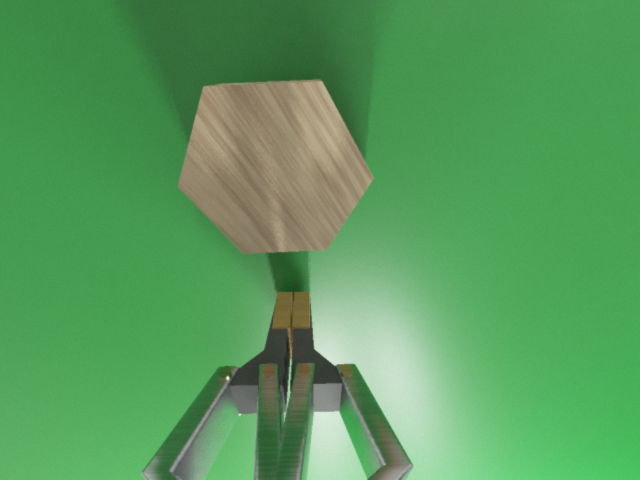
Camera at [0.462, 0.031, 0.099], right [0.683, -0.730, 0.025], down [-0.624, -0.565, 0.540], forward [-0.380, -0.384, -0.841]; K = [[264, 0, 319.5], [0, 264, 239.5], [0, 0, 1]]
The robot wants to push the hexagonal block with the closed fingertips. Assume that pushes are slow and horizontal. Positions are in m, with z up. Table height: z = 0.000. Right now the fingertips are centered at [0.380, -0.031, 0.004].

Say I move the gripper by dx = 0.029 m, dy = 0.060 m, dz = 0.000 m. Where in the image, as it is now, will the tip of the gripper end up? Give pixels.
[222, 192]

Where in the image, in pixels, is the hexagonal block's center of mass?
[278, 173]

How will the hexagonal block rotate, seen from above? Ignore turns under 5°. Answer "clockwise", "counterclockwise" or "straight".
clockwise
